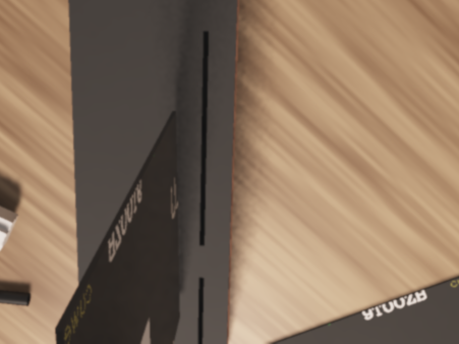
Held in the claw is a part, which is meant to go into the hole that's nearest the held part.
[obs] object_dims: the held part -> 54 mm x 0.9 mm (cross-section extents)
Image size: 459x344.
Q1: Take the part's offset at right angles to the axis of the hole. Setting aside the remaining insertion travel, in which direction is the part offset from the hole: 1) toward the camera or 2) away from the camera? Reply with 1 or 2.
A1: 2
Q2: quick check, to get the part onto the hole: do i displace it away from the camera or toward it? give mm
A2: toward the camera, 19 mm
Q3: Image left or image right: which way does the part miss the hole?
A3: Image left
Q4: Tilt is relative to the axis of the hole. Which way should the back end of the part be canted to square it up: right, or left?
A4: It should be canted right.
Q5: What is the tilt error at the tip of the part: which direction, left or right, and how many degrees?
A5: Right, 3°
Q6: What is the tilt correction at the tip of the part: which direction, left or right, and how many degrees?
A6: Left, 3°
